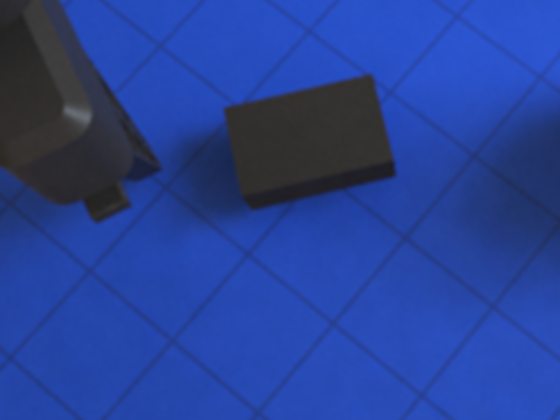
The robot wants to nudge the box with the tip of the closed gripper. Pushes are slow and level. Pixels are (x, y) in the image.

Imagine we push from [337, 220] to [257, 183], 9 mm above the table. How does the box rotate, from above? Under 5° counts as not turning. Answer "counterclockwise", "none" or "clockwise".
clockwise
